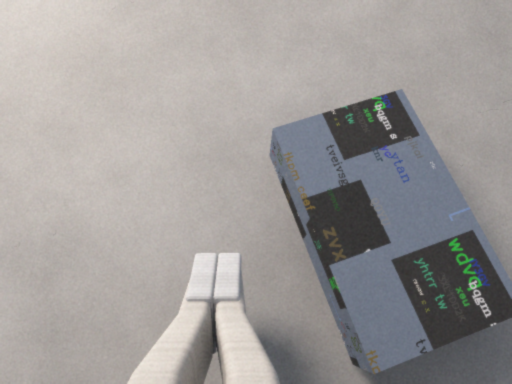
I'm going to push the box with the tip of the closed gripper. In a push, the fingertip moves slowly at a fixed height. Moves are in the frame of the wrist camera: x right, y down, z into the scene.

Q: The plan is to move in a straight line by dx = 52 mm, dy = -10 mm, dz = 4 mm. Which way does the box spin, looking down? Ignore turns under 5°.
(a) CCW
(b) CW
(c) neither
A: a
